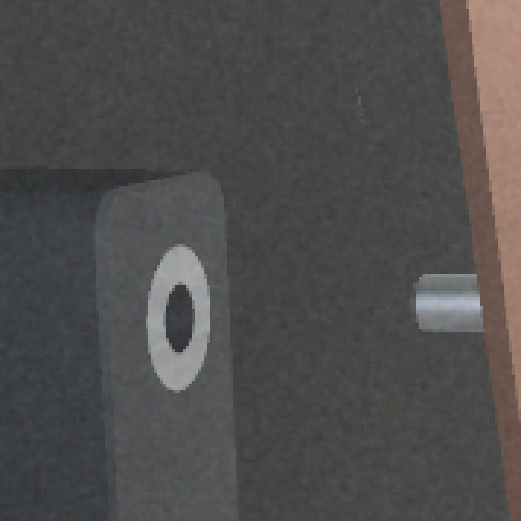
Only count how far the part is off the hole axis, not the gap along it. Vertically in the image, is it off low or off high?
High

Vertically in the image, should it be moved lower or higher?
Lower

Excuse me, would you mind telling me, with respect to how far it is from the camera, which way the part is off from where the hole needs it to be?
Too far from the camera

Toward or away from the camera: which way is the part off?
Away from the camera

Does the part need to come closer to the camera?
Yes.
